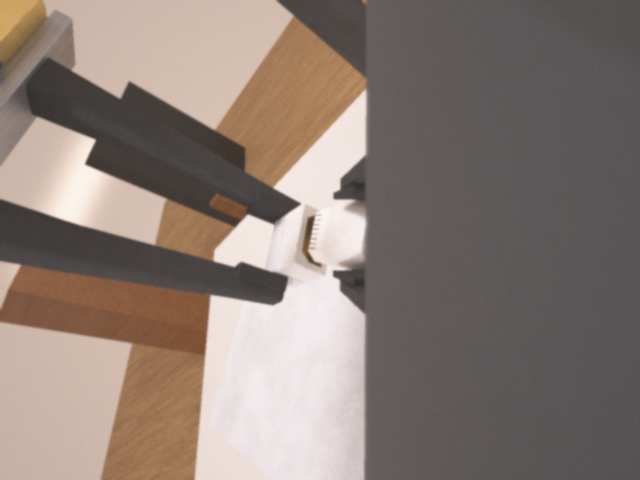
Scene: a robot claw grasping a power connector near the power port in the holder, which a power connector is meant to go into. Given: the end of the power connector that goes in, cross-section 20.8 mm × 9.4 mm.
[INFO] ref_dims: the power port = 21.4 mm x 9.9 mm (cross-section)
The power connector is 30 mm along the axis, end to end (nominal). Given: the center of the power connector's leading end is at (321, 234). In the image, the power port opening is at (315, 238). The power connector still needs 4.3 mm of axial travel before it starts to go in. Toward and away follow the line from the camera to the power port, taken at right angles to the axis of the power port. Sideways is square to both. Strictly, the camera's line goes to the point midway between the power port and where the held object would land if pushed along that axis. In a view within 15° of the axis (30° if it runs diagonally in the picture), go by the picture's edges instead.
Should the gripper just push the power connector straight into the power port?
No. Tilt the power connector's back end 16° toward the top of the picture and 11° further from the camera, pivoting on its leading end. Twist it 9° clockwise, as seen from its back end. Then push it straight in.
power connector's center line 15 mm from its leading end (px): (347, 234)
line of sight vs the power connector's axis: 36°
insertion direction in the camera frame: [-0.61, 0.30, 0.74]
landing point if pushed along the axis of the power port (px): (315, 238)
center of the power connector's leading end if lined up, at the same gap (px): (321, 235)
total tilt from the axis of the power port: 19°
